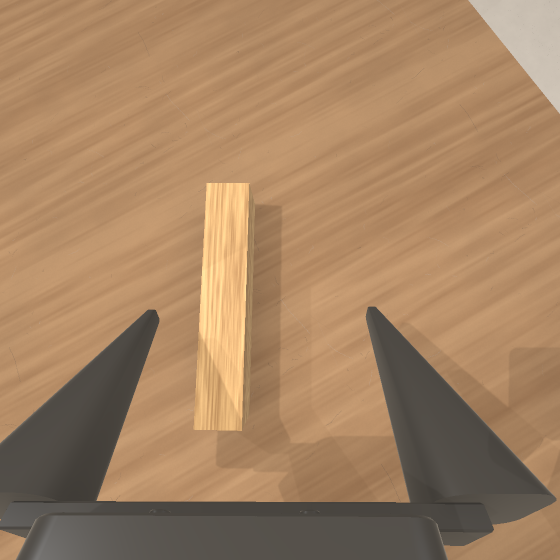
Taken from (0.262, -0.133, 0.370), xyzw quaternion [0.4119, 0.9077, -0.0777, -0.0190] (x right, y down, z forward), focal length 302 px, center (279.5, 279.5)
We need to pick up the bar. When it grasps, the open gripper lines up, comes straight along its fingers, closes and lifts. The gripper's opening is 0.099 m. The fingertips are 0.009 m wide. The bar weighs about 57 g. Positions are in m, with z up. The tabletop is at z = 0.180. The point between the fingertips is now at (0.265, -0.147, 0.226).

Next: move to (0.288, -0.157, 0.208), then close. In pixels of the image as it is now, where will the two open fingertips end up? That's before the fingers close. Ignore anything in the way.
(129, 336) and (315, 334)

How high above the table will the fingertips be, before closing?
0.028 m

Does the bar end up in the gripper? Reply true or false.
true

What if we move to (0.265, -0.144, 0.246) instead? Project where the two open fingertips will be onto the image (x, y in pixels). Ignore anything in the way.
(143, 318) and (385, 315)

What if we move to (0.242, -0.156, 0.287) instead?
(104, 224) and (449, 216)

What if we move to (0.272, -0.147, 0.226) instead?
(147, 325) and (357, 322)
